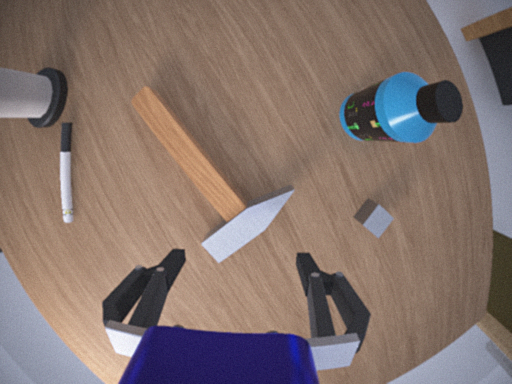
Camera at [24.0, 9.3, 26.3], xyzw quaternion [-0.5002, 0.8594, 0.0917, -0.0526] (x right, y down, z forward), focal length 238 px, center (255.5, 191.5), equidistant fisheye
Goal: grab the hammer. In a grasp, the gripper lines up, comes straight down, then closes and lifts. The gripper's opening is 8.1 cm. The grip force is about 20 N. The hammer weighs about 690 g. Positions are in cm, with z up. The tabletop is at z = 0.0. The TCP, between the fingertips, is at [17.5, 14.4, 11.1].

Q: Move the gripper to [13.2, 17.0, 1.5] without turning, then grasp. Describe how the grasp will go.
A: A finger catches its edge, and pushes it aside.

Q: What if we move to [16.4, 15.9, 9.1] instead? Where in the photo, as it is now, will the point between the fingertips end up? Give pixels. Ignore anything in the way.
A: [233, 265]

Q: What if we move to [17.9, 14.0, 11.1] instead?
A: [242, 251]

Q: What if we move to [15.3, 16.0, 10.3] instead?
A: [237, 282]

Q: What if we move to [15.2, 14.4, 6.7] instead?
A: [255, 255]

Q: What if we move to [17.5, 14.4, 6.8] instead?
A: [243, 235]

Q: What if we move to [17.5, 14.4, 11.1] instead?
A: [240, 258]

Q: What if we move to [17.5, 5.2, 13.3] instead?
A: [368, 204]

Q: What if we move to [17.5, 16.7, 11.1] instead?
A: [213, 270]
